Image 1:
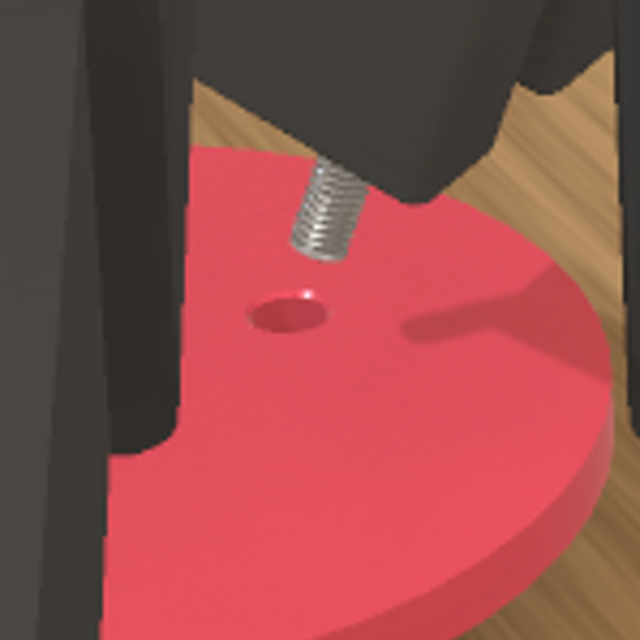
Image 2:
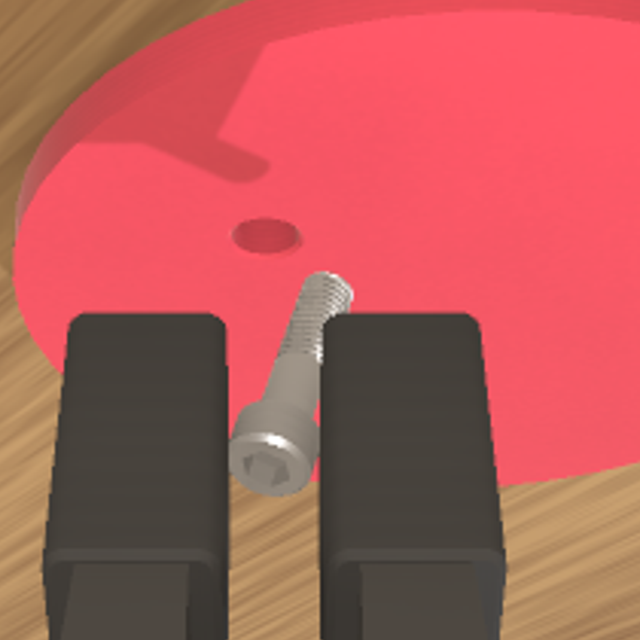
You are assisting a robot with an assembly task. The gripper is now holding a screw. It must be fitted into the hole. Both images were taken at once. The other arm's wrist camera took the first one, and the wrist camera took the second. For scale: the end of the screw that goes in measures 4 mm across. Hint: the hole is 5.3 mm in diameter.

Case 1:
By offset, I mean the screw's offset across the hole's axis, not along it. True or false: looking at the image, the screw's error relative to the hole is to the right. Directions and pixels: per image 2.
True

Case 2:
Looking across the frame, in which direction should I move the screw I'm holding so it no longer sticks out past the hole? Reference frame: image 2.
To the left.

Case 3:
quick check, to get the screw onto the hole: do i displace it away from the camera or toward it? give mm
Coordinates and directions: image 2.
away from the camera, 5.4 mm

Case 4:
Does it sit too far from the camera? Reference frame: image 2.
No.

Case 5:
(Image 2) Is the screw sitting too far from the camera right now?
No

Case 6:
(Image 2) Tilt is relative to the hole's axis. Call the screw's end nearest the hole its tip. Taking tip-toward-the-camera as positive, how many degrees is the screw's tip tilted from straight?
-16 degrees

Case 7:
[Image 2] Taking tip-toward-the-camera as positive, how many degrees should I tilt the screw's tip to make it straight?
16 degrees

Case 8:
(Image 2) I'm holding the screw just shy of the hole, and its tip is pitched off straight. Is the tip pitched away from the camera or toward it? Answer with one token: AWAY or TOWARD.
AWAY

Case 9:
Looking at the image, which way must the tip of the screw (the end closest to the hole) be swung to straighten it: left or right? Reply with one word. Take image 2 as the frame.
left
